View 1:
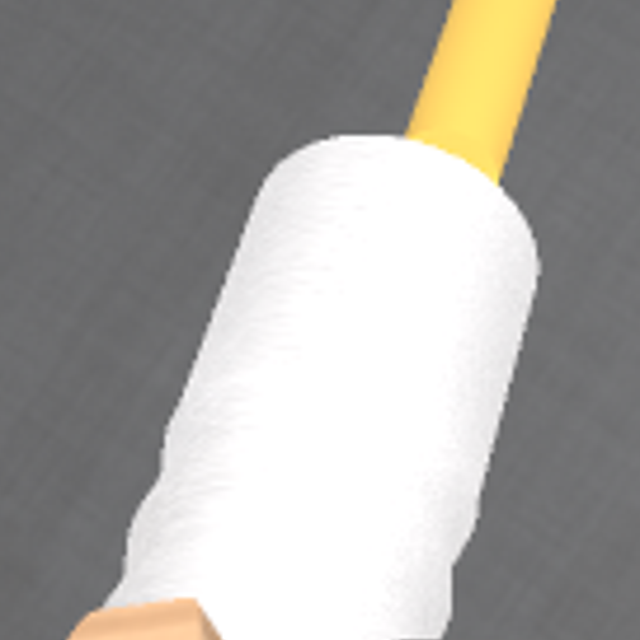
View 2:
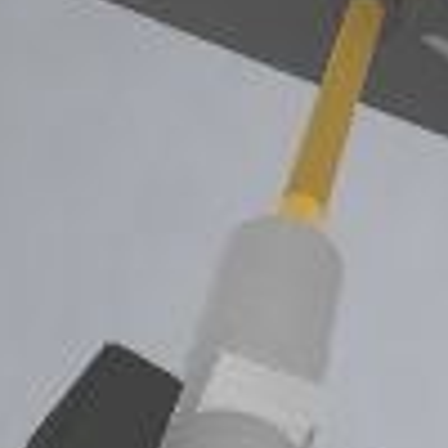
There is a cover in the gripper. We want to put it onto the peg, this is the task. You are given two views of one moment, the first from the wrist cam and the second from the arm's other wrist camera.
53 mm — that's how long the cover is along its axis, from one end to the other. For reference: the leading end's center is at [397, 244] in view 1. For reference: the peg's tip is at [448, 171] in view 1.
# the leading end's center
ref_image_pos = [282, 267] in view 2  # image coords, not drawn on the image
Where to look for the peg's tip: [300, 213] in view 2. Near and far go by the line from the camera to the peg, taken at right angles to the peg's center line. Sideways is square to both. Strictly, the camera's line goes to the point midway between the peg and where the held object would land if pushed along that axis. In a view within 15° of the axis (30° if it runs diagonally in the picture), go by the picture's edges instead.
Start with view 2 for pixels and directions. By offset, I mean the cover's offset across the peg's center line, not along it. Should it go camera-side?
Yes.
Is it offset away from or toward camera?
Away
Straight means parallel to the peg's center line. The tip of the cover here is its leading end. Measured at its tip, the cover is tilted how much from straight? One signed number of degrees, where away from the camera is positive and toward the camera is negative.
+3°
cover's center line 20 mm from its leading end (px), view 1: [321, 482]
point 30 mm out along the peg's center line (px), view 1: [340, 490]
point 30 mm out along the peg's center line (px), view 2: [259, 342]
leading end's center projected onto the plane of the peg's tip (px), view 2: [295, 225]
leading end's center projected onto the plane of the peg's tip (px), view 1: [433, 141]
